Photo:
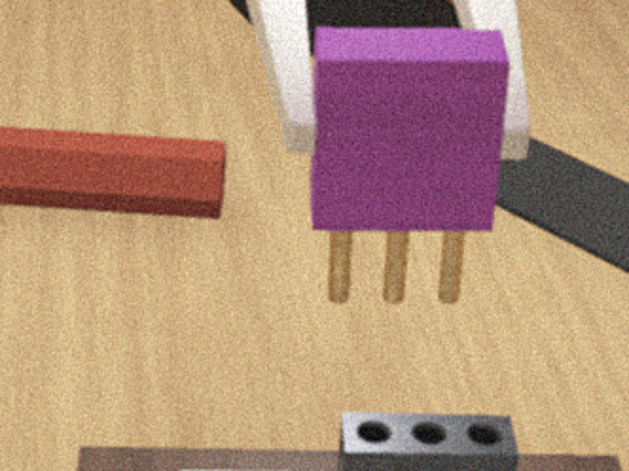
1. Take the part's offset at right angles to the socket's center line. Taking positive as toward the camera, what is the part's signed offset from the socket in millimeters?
-10 mm
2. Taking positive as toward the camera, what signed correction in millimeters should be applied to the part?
+10 mm
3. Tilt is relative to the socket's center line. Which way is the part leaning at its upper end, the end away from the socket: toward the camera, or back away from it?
Toward the camera
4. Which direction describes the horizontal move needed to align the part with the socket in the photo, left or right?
Right
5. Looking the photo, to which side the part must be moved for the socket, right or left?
Right
